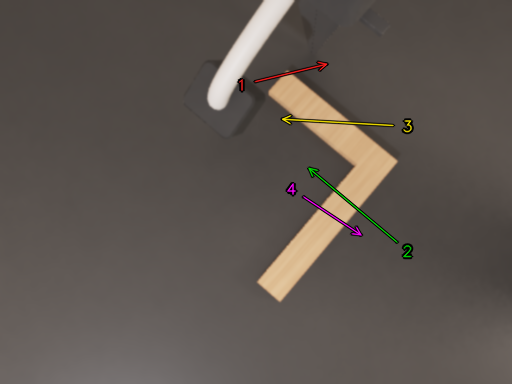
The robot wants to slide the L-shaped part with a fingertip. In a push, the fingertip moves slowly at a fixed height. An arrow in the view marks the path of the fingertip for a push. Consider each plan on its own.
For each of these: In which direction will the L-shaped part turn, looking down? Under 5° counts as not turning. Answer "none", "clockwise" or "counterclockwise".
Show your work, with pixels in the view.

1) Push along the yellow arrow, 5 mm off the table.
Center of mass: (325, 180)
Path: (393, 125) to (282, 119)
Looking along the push, its line passes 57 mm right of the center of mass.
Pushing on the right turns it counterclockwise.
Answer: counterclockwise

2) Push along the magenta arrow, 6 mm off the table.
Center of mass: (325, 180)
Path: (303, 196) to (360, 234)
Looking along the push, its line passes 24 mm right of the center of mass.
Pushing on the right turns it counterclockwise.
Answer: counterclockwise
